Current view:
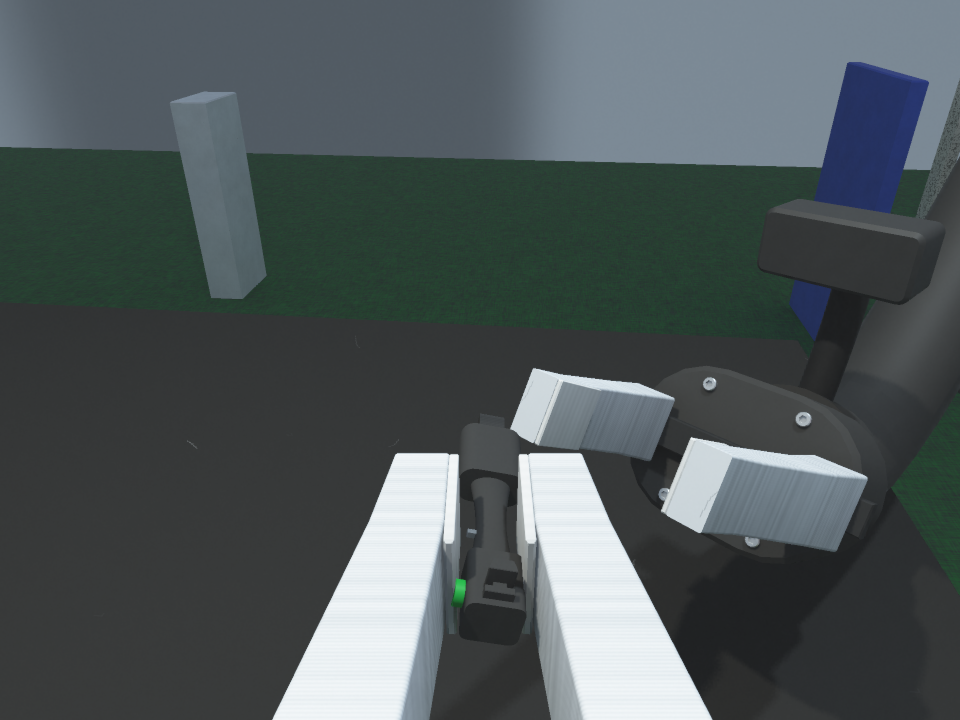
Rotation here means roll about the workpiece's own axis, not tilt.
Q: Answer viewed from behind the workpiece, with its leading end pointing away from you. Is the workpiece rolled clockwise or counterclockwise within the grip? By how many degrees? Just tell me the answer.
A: Clockwise, 12°
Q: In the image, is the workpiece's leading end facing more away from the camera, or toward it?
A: Away
